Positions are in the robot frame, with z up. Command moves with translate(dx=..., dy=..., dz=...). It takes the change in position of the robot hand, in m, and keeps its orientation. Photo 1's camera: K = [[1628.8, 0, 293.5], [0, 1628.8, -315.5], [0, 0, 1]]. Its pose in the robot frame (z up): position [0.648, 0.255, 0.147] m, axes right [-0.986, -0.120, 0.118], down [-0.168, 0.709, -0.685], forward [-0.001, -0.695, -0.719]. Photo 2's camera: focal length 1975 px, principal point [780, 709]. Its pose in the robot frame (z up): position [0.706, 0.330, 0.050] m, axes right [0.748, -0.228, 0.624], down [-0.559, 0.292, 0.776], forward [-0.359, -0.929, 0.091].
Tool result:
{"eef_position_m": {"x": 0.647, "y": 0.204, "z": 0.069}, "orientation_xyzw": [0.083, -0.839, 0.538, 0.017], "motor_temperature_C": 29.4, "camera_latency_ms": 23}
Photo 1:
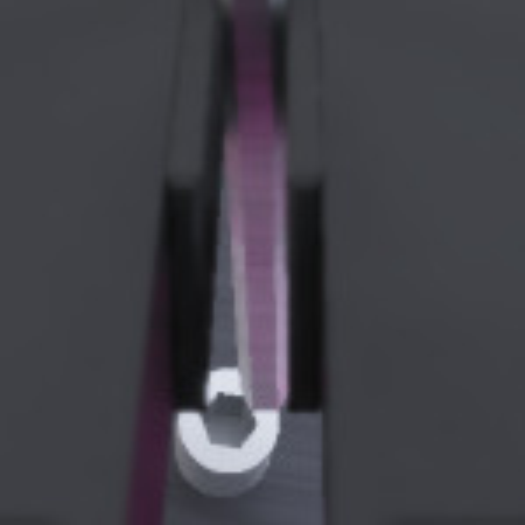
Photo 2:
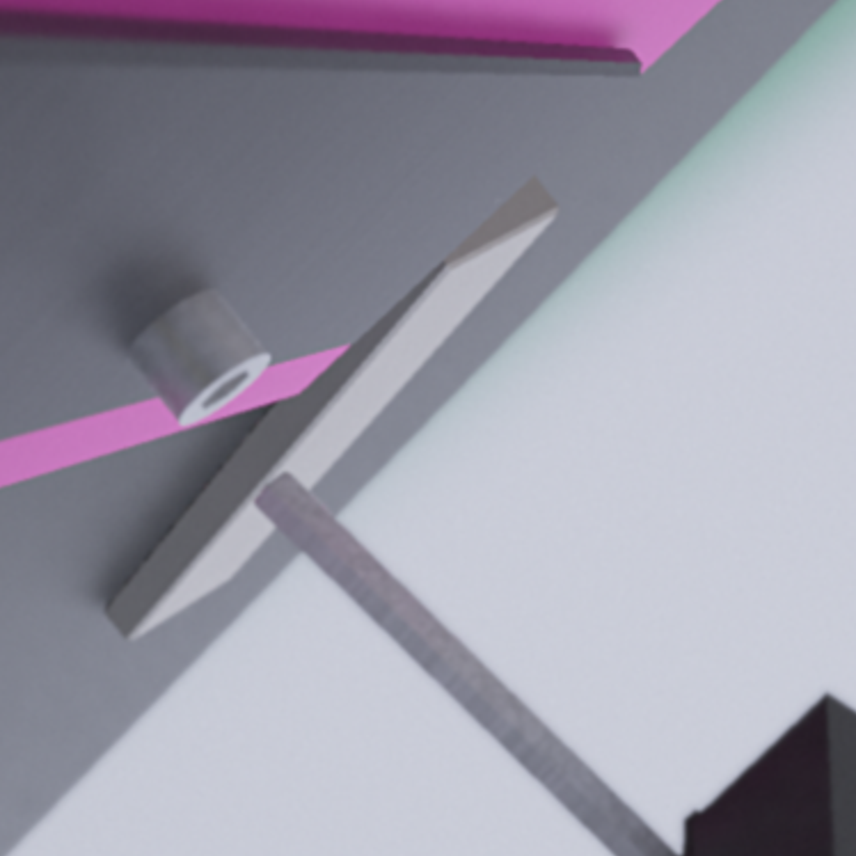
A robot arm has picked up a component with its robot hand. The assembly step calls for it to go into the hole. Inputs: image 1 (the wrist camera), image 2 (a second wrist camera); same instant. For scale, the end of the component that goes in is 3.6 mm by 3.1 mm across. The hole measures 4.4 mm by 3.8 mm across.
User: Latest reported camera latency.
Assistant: 23 ms
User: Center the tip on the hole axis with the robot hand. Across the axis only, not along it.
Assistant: translate(dx=0.002, dy=0.000, dz=0.000)
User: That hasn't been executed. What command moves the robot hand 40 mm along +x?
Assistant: translate(dx=0.040, dy=0.000, dz=0.000)
